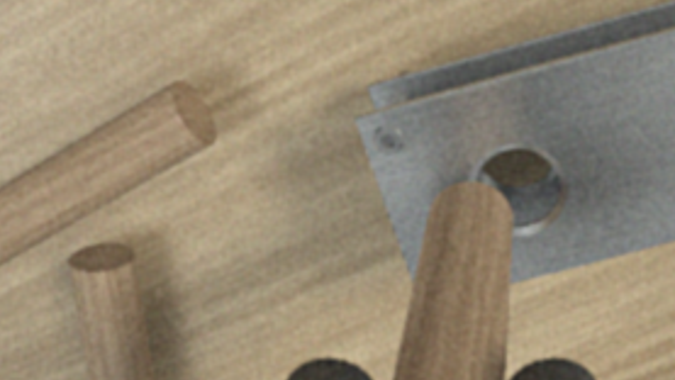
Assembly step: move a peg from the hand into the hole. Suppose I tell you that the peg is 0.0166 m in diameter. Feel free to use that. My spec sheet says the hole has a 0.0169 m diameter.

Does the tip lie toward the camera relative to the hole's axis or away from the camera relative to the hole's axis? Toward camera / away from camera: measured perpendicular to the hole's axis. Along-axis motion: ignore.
away

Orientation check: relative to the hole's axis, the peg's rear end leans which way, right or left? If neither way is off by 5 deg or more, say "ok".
ok
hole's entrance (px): (517, 190)
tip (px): (470, 220)
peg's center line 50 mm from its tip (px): (453, 352)
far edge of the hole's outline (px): (515, 229)
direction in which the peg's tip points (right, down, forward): [0.08, -0.32, 0.95]
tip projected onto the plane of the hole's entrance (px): (470, 215)
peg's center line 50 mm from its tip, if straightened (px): (459, 354)
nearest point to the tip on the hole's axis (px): (517, 196)
